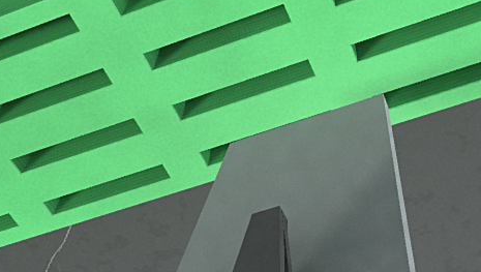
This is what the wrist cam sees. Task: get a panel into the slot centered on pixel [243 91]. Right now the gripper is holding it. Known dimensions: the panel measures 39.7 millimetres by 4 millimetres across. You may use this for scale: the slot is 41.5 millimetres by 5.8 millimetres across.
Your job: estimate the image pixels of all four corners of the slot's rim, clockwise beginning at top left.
(172, 105), (308, 59), (315, 76), (181, 120)

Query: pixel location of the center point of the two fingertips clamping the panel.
(284, 243)

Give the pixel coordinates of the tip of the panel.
(307, 125)

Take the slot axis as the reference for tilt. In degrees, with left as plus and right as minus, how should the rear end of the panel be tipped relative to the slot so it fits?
-5.4°

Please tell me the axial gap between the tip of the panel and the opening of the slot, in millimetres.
25 mm

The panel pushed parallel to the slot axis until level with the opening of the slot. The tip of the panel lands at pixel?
(305, 71)

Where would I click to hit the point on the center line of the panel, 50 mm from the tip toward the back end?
(290, 239)

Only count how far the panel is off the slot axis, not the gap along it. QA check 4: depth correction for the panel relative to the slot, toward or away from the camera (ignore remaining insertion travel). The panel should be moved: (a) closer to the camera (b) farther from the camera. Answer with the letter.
b

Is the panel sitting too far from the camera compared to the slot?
No

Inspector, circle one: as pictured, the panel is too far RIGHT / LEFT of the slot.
Right

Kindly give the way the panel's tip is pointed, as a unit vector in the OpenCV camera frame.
[0.09, -0.24, 0.97]

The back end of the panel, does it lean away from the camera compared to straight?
No
